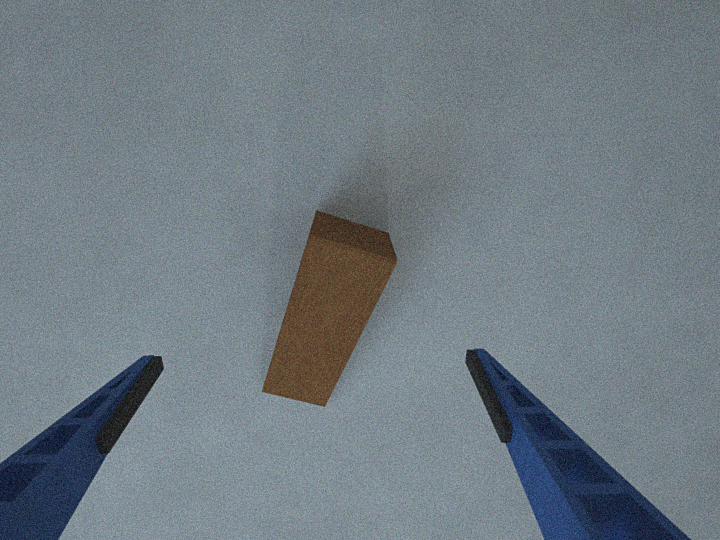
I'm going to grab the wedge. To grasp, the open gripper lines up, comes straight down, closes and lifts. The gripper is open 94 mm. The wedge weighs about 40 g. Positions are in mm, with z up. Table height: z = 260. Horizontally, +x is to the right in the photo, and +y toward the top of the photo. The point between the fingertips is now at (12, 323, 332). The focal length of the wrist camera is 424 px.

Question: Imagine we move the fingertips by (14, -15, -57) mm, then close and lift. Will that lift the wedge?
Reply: Yes.

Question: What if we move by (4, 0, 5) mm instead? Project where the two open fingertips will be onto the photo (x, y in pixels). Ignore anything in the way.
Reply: (170, 371) and (481, 364)

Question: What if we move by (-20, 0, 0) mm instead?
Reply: (97, 363) and (402, 356)
